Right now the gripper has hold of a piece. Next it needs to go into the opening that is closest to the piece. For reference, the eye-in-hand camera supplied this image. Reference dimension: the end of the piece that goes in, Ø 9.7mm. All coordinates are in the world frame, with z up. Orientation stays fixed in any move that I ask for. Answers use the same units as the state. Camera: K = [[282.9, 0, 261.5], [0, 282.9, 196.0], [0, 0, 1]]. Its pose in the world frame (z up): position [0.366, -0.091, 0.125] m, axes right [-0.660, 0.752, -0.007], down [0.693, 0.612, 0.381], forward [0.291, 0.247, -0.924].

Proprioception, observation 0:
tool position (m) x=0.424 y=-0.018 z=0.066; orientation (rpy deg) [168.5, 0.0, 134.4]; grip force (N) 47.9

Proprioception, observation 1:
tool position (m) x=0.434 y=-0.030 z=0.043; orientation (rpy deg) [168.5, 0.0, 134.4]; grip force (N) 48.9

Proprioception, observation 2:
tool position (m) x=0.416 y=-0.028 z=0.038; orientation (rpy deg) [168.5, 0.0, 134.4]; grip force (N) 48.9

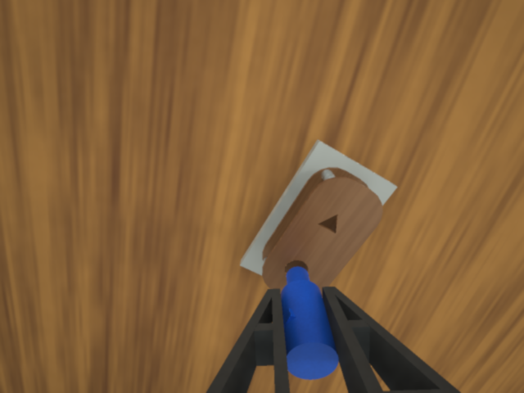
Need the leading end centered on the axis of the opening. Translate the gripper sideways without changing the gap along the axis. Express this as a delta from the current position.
x=0.000 y=0.000 z=0.000
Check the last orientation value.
[168.5, 0.0, 134.4]
